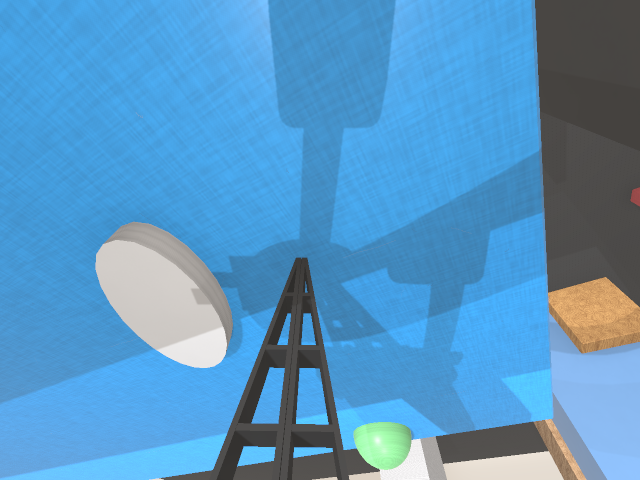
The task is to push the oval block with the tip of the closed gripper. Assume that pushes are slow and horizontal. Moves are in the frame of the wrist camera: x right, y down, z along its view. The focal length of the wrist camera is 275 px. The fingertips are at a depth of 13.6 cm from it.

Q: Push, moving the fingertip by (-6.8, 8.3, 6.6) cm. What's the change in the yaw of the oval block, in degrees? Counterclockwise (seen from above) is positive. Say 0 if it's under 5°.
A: 0

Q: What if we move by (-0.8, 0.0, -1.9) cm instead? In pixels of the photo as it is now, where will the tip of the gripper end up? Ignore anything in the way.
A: (280, 270)
